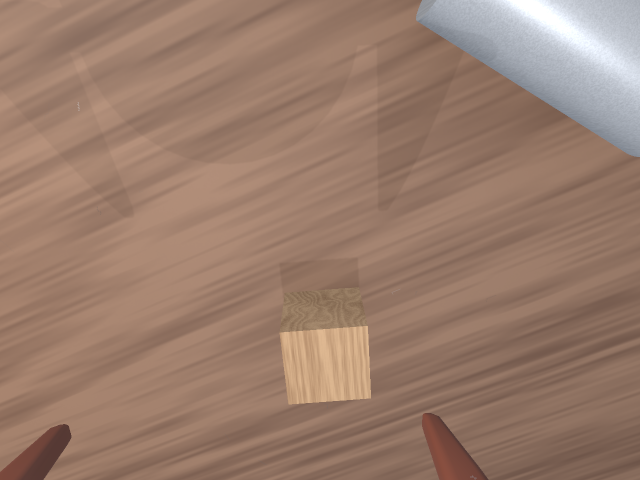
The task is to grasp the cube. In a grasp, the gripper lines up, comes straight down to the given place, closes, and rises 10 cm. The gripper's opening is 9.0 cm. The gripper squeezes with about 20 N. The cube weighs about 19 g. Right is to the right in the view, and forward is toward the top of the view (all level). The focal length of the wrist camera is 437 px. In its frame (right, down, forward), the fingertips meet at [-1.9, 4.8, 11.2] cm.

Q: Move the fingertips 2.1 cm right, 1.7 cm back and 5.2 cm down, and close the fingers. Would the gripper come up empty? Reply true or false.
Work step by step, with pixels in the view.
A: Open fingertips: [205, 364] and [441, 357]
Their height above the table: 2.7 cm
Way in: clear.
The fingers overlap it by 0.4 cm from their tips.
Width at the pads: 3.1 cm
Once gripped, the pads press on it head-on.
Weight: about 19 g
Center of mass: [325, 342], 0.1 cm horizontally from the middle of where it's gripped
The pads can hold that.
Answer: false

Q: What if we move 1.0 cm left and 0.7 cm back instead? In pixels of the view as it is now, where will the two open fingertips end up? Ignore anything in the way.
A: [36, 452] and [382, 441]

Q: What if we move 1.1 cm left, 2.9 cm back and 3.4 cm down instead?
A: [105, 425] and [362, 417]
